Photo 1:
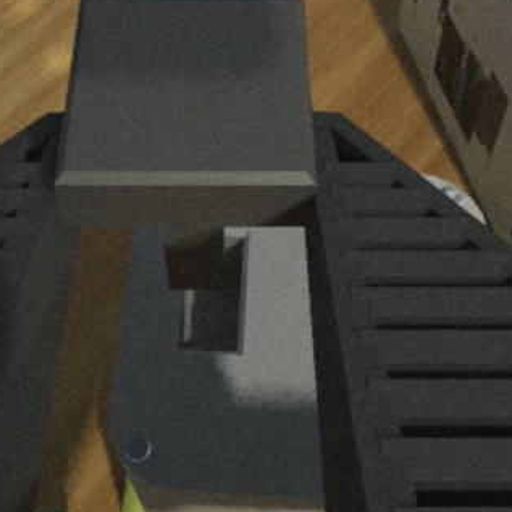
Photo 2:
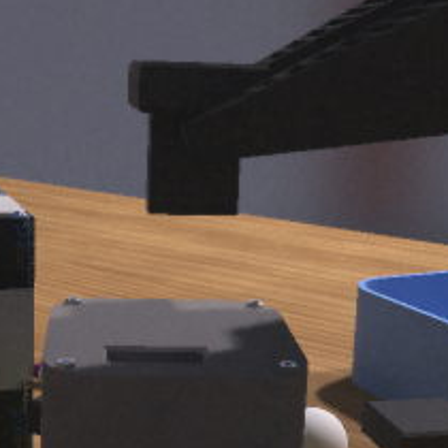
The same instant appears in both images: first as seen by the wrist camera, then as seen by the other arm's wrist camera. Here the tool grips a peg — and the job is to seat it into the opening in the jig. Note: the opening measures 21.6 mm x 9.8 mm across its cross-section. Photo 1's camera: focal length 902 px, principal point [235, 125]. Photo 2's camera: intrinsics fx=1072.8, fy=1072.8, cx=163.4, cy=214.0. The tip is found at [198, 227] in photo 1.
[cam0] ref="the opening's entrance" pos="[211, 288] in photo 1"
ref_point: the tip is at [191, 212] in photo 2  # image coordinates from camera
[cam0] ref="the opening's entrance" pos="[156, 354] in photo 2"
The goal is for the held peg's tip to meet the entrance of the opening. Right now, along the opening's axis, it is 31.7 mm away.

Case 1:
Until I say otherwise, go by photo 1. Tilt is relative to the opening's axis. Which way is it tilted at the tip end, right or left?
left
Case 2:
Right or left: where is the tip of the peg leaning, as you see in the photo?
left
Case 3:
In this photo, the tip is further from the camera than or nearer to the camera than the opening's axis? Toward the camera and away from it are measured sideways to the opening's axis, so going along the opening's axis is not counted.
nearer
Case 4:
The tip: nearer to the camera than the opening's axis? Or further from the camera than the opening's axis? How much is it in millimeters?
6.6 mm nearer
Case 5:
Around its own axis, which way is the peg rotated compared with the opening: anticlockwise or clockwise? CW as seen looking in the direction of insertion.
anticlockwise
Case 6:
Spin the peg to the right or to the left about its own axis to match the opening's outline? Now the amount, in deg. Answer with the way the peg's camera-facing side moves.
3.4 deg left
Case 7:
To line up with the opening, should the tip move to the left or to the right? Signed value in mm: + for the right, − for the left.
0.8
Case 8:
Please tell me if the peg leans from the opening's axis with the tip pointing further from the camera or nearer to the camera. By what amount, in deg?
0.4 deg further
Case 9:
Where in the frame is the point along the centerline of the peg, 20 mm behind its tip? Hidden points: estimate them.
[192, 142]
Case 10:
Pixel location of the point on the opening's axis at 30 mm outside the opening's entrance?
[199, 193]
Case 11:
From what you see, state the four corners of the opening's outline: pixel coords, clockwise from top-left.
[188, 231], [244, 233], [237, 349], [176, 347]
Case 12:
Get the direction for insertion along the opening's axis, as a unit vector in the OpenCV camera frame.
[0.04, 0.60, 0.80]
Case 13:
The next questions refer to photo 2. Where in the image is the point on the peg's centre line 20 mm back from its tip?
[194, 119]
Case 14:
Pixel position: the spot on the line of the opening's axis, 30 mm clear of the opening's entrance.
[160, 220]
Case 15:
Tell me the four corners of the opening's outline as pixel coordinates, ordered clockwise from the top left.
[106, 346], [203, 348], [207, 362], [106, 360]
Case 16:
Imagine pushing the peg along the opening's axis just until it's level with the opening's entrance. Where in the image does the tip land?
[185, 354]
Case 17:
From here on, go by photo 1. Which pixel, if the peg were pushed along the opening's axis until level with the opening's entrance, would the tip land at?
[211, 324]
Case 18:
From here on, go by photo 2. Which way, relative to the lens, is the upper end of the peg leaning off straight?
Away from the lens
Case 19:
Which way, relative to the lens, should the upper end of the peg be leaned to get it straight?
Toward the lens
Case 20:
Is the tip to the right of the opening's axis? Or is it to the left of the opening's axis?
right
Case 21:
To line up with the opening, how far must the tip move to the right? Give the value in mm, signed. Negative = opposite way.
-6.5
